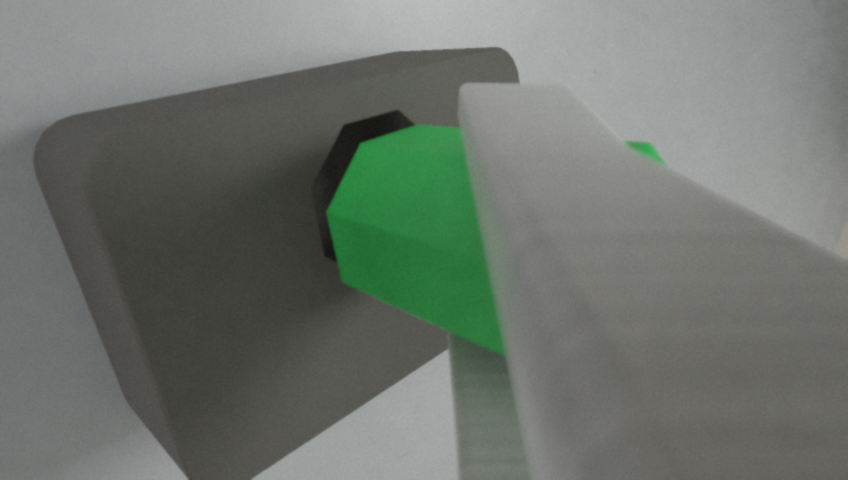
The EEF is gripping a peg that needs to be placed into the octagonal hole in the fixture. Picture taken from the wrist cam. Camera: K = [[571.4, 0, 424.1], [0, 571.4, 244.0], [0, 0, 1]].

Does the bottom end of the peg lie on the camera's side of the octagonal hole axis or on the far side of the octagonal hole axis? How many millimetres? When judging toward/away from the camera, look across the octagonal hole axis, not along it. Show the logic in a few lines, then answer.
Leading end at (402, 216), octagonal hole at (384, 197)
Gap along the axis ≈ 10.8 mm
Pushed straight in, it lands at (371, 208)
Its miss has a component of 10.4 px towards the camera
Scale that way ≈ 3.36 px/mm
Offset = 10.4 / 3.36 = 3.1 mm
=> camera's side, 3.1 mm
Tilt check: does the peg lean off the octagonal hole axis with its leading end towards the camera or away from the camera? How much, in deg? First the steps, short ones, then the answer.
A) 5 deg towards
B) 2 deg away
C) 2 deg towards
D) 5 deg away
If it were straight, the peg would be seen about 43° from end-on
It's seen about 41° from end-on
Its back end leans 43 - 41 = 2° towards the camera, so its leading end points away from the camera
=> B
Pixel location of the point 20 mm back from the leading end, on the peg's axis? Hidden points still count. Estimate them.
(469, 234)
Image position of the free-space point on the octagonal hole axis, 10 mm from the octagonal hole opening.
(413, 203)
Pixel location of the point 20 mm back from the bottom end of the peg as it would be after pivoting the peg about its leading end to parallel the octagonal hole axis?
(471, 234)
